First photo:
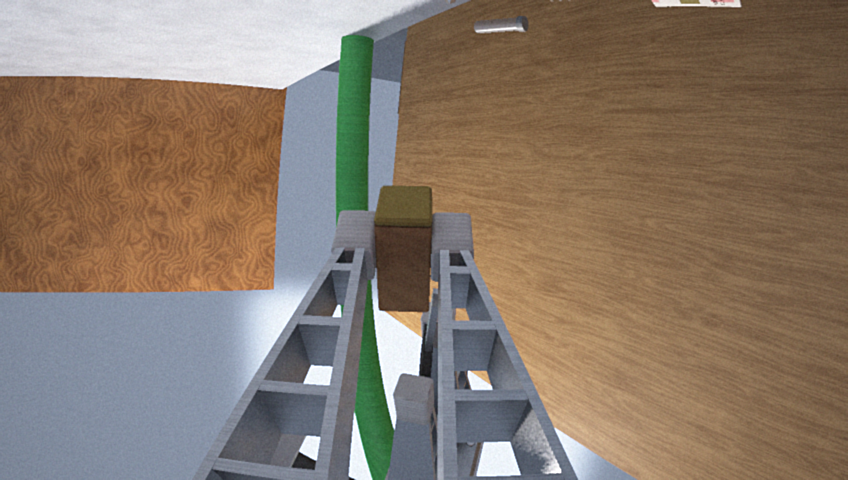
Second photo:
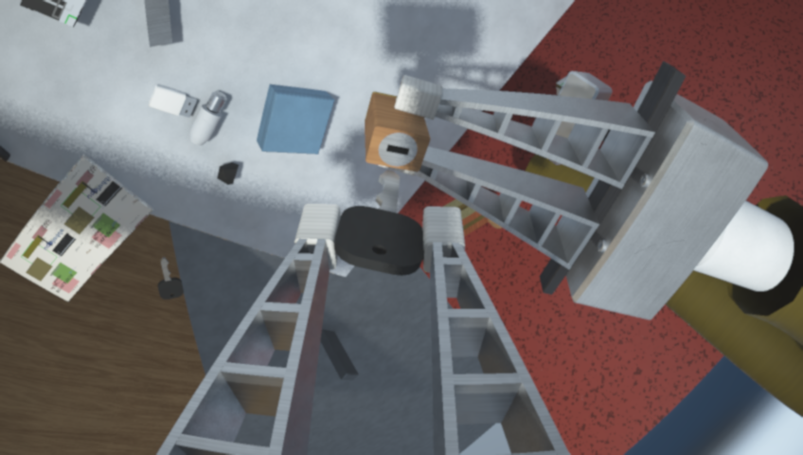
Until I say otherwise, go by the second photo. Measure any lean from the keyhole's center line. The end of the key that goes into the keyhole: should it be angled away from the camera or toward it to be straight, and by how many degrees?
Toward the camera, 7°
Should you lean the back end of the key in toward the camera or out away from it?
away
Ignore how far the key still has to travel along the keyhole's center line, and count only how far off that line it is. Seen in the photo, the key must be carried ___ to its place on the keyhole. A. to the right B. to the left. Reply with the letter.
A
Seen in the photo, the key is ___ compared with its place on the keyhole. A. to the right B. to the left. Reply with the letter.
B
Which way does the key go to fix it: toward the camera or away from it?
Toward the camera, 8.7 mm.
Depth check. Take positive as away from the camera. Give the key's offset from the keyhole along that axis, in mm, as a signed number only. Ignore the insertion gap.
+8.7
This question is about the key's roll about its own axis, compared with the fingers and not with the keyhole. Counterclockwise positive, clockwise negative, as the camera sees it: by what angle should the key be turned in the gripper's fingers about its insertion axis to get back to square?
13°
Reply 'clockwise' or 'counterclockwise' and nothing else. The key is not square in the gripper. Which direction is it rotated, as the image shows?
clockwise
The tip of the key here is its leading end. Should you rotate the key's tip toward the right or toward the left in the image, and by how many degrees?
Toward the left, 7°
